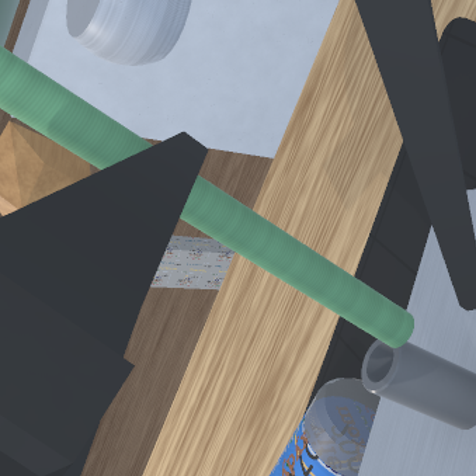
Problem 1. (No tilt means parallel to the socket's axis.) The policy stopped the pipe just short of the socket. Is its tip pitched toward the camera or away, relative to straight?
Its tip is pitched away from the camera.
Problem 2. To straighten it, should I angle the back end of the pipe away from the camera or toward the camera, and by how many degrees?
Away from the camera, 3 degrees
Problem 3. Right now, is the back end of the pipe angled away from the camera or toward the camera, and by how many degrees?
Toward the camera, 3 degrees
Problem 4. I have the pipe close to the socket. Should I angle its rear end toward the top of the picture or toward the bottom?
Bottom
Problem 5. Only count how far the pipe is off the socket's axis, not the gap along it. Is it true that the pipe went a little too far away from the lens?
No
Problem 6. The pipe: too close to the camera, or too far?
Too close
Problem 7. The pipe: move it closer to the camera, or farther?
Farther
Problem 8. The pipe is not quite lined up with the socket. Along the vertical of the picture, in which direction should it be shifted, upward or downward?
Downward
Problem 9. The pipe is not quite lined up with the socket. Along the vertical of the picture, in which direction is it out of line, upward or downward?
Upward
